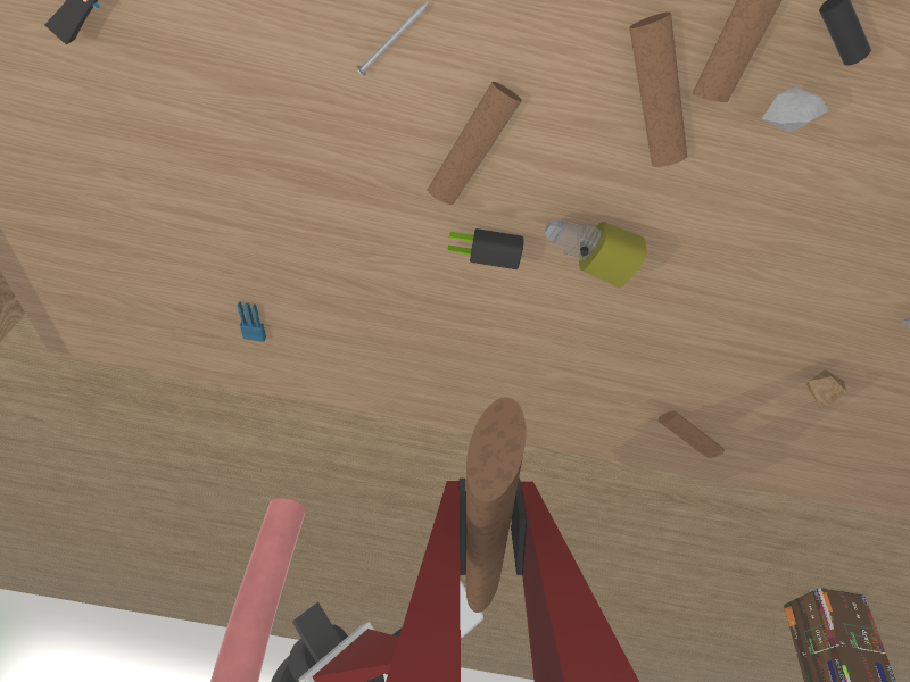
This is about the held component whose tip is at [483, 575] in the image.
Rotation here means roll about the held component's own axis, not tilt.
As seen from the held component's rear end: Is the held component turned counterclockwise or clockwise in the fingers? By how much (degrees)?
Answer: 16° clockwise
